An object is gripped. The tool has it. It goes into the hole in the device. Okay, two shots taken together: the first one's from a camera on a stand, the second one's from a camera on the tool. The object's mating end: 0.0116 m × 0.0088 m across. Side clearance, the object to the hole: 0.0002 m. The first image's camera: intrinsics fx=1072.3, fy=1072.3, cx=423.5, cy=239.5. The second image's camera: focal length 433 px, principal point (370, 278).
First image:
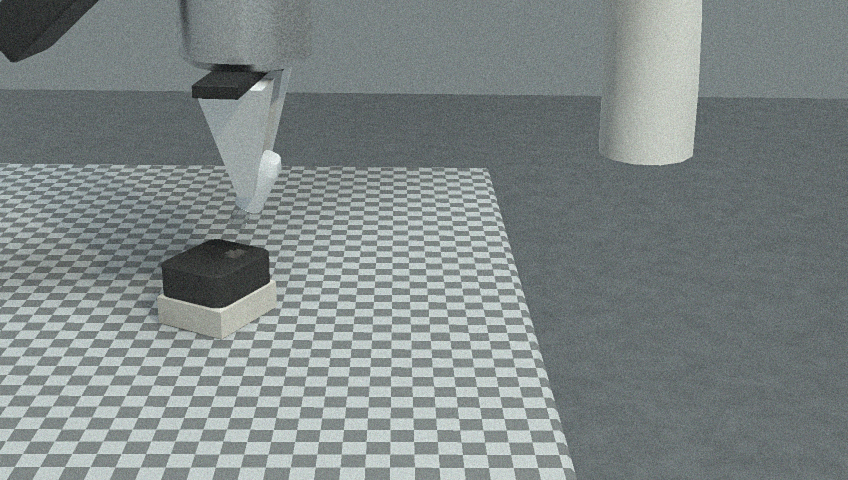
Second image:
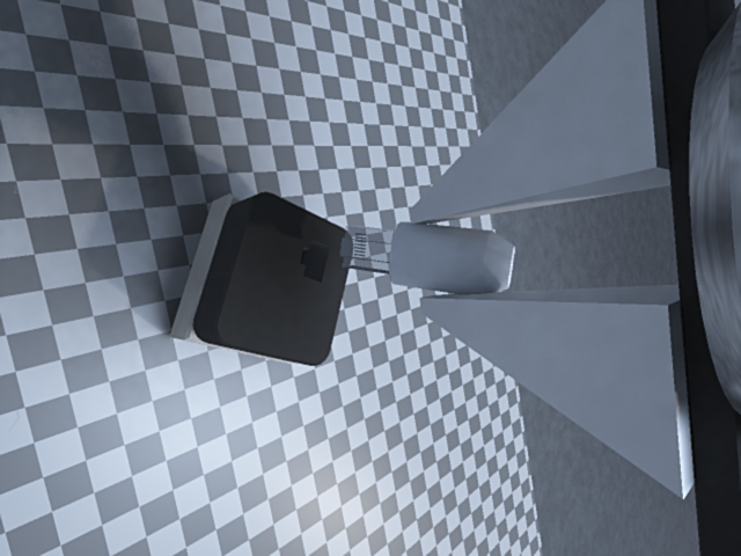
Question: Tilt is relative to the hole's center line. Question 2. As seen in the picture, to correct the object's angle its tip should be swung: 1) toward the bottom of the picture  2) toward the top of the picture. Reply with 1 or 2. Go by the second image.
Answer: 1
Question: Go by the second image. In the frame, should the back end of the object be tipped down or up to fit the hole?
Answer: up
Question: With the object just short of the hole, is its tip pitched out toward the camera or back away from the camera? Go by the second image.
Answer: Out toward the camera
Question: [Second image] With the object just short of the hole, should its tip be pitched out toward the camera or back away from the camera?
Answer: Back away from the camera
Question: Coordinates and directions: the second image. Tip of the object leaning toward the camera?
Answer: Yes
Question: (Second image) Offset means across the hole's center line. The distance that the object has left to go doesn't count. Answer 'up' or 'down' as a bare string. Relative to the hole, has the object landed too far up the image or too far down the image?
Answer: up
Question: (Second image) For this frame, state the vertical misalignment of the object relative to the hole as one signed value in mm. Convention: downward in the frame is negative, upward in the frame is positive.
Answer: +3.1 mm
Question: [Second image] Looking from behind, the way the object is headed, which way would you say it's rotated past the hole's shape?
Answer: Counterclockwise.
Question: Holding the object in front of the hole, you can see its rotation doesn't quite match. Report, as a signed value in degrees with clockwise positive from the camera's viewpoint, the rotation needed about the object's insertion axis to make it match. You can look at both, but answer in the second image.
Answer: +23 degrees
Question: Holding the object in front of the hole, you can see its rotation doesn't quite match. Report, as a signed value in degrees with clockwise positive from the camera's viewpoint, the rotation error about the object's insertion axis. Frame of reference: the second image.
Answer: -23 degrees
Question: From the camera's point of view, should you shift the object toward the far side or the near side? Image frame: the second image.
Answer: The near side
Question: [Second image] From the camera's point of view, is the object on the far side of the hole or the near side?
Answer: The far side
